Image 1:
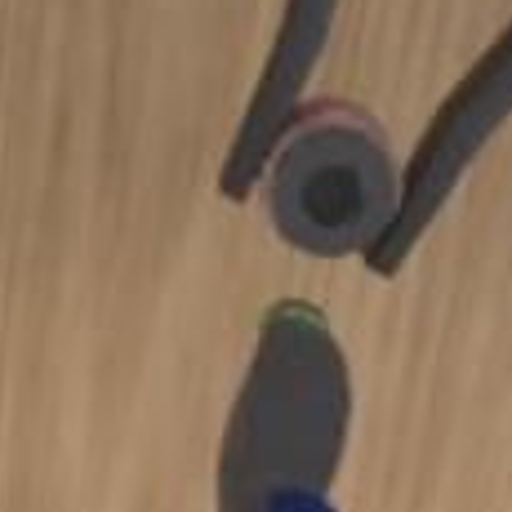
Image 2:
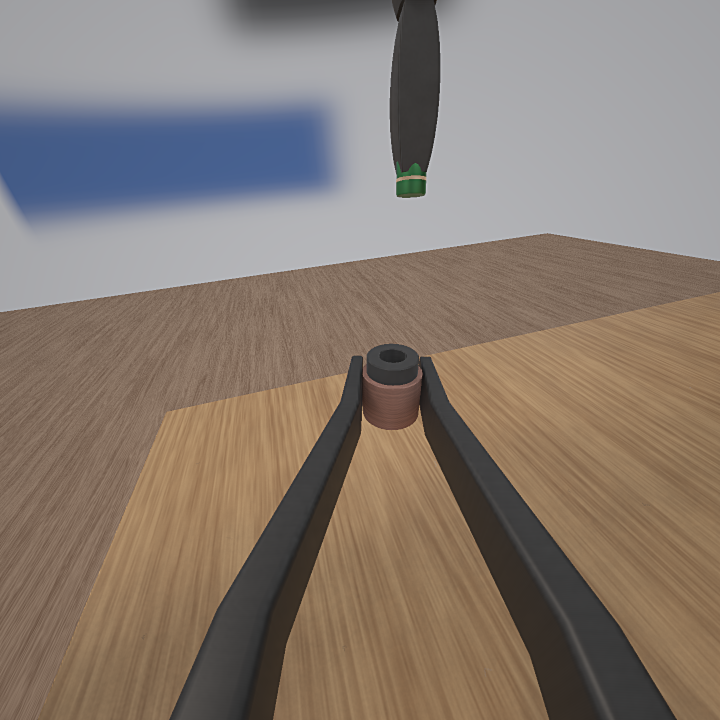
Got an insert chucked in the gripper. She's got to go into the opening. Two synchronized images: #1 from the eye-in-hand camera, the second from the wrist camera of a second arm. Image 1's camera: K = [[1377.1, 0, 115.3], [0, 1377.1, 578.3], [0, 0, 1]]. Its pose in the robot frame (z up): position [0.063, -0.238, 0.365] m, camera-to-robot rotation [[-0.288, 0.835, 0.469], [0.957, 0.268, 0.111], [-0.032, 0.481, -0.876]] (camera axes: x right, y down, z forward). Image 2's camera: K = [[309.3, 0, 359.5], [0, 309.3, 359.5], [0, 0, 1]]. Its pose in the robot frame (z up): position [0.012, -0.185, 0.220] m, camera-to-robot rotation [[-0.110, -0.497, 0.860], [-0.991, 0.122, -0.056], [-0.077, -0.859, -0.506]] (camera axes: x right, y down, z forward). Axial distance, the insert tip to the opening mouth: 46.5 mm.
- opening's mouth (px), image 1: [333, 196]
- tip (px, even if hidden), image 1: [293, 329]
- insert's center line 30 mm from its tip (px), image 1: [278, 473]
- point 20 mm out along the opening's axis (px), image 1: [342, 229]
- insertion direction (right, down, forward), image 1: [0.08, -0.45, 0.89]
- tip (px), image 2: [410, 195]
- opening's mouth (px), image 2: [392, 355]
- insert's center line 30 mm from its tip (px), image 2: [414, 57]
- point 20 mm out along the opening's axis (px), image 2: [395, 297]
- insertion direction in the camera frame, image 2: [0.02, 0.86, 0.51]
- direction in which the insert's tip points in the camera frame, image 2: [0.03, 0.94, 0.34]
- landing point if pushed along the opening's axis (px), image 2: [402, 344]
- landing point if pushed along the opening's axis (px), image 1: [284, 233]
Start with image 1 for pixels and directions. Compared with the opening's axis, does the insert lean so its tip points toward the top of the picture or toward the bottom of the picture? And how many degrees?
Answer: up, 10 deg
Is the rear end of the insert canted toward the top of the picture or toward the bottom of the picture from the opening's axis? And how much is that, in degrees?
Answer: down, 10 deg
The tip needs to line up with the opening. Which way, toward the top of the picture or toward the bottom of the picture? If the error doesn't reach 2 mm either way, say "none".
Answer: up
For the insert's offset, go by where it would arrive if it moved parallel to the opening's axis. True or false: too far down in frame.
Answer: True
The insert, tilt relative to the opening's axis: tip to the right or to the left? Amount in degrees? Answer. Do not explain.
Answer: right, 4 deg
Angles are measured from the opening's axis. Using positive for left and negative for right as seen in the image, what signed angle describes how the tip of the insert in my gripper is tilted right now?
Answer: -4°
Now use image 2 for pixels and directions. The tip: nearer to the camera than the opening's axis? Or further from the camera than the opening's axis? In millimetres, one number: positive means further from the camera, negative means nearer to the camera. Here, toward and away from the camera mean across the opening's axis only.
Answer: 7.9
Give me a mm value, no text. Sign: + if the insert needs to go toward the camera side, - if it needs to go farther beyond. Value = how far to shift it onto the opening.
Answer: 7.9
